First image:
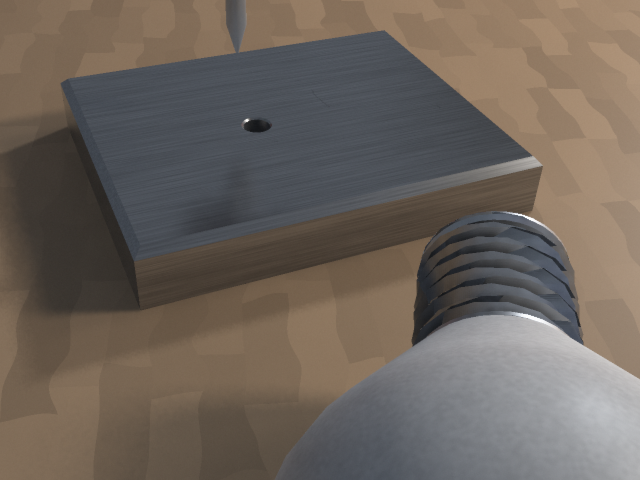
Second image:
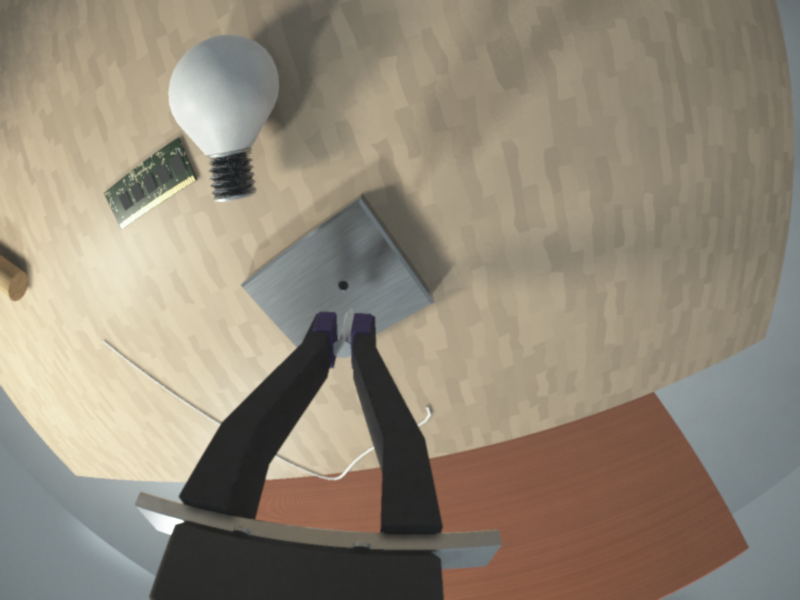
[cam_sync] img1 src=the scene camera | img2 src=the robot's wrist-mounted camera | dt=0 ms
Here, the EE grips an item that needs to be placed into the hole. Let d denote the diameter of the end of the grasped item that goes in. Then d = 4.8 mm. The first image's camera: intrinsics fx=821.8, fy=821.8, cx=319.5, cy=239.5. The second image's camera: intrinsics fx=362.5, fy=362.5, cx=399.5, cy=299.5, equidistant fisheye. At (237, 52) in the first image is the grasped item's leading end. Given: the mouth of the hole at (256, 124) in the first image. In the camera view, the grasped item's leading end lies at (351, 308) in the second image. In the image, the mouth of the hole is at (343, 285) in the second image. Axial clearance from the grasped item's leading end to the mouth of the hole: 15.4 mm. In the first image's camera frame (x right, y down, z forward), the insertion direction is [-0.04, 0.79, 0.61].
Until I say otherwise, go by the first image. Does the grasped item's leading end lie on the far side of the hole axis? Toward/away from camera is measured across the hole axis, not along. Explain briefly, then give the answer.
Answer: The first image: tip at (237, 52), hole at (256, 124)
The second image: tip at (351, 308), hole at (343, 285)
Let g be the gap along the axis, d the offset away from the first image's camera, and s the offset to the right in the first image
s ≈ -4.4 mm
In the first image it looks 17.5 mm out along the axis: 0.87 g + 0.5 d + 0.01 s = 17.5
In the second image it looks 8.2 mm across the axis (right is positive): 0.54 d - 0.84 s = 8.2
Solving: g = 15.4 mm, d = 8.3 mm
Final answer: yes
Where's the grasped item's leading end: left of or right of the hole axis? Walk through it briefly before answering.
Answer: Tip at (237, 52), hole at (256, 124)
Gap along the axis ≈ 15.4 mm
Pushed straight in, it lands at (238, 108)
Its miss has a component of 17.7 px left
Scale that way ≈ 3.99 px/mm
Offset = 17.7 / 3.99 = 4.4 mm
Final answer: left
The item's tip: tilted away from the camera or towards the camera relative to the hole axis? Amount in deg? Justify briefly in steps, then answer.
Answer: If it were straight, the item would be seen about 65° from end-on
It's seen about 65° from end-on
Its tail end leans 65 - 65 = 0°
Final answer: 0°
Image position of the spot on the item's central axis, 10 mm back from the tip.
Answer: (236, 13)
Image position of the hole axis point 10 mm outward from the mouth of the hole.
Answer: (256, 88)
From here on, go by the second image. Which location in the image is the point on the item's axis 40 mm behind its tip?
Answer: (342, 347)
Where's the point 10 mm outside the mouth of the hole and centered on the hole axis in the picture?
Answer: (341, 293)
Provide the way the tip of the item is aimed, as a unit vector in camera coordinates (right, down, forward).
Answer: [-0.01, -0.47, 0.88]
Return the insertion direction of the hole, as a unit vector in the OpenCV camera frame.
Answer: [-0.01, -0.48, 0.88]
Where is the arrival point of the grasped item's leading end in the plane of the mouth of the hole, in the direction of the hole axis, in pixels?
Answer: (354, 295)
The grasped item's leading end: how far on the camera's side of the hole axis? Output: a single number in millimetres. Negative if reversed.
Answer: -4.9
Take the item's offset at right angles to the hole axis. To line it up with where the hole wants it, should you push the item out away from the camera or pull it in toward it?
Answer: Pull in
